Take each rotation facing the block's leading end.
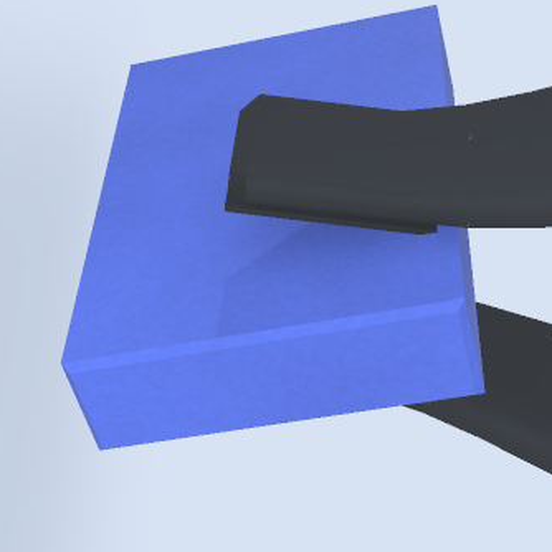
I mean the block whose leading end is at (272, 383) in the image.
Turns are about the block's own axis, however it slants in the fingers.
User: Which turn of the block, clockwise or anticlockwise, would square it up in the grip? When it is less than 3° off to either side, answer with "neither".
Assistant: Clockwise

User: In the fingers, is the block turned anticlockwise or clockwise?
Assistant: Anticlockwise

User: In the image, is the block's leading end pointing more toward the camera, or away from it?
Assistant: Toward
